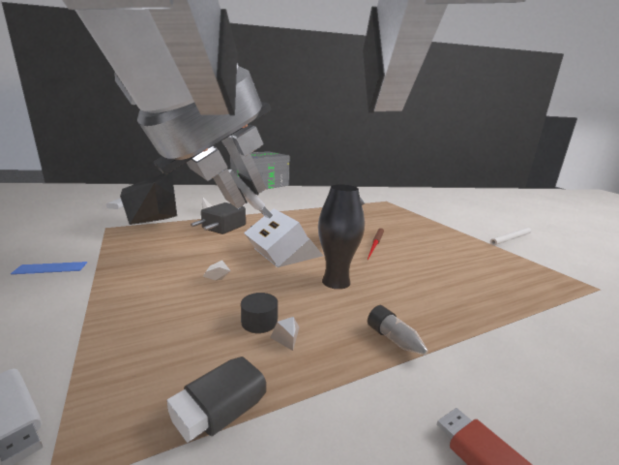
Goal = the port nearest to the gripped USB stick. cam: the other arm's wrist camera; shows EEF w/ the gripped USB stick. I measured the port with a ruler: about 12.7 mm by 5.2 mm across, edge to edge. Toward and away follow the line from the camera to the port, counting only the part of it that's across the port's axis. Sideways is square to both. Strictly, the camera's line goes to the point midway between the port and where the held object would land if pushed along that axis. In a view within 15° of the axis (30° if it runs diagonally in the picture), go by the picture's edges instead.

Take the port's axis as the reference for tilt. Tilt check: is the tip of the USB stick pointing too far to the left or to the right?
right
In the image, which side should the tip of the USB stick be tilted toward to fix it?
Left
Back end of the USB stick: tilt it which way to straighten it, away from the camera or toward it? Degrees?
Toward the camera, 10°
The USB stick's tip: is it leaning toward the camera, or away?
toward
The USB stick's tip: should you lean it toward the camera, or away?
away
